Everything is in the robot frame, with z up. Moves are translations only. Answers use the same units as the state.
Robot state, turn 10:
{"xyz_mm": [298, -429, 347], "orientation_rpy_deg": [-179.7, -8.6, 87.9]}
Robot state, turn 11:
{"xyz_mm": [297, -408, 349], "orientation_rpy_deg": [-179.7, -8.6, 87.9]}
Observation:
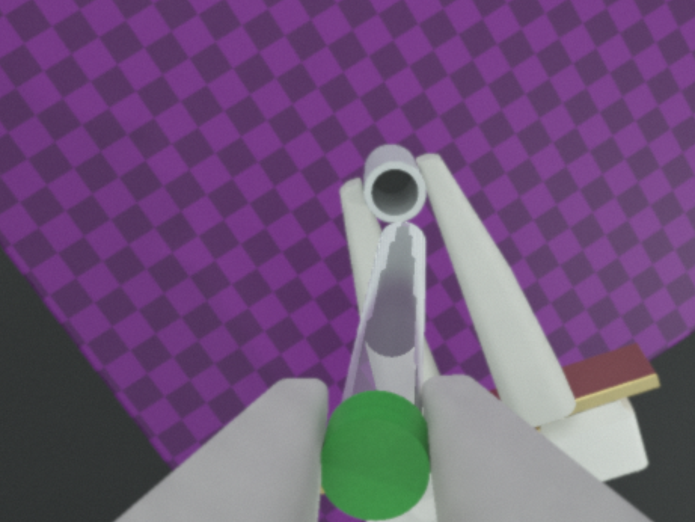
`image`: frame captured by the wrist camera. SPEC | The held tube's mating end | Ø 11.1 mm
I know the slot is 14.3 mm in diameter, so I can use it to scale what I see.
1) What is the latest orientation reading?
[-179.7, -8.6, 87.9]
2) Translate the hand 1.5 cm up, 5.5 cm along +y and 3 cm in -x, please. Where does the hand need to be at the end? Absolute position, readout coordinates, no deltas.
[267, -353, 364]
